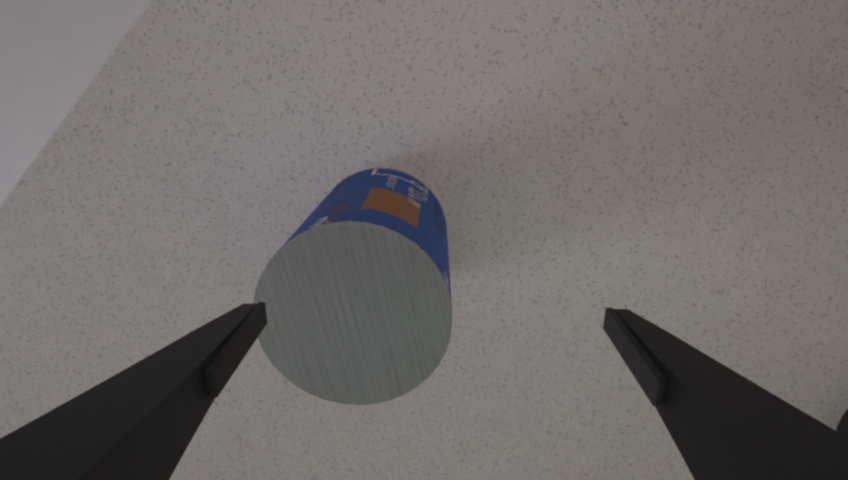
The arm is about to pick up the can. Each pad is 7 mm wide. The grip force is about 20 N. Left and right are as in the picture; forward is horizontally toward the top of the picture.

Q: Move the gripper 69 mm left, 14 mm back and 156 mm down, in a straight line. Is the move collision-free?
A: No

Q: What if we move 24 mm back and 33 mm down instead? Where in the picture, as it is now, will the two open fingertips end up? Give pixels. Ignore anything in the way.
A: (301, 329) and (568, 334)

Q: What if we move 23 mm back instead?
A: (273, 377) and (595, 383)

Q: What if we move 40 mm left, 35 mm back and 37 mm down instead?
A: (205, 350) and (460, 354)

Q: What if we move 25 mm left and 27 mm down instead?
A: (221, 277) and (508, 281)

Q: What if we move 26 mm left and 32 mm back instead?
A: (195, 401) and (508, 407)

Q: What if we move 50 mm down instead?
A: (307, 254) and (563, 257)

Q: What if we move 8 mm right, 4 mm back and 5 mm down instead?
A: (299, 317) and (623, 322)

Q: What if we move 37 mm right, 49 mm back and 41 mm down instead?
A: (402, 376) and (651, 381)
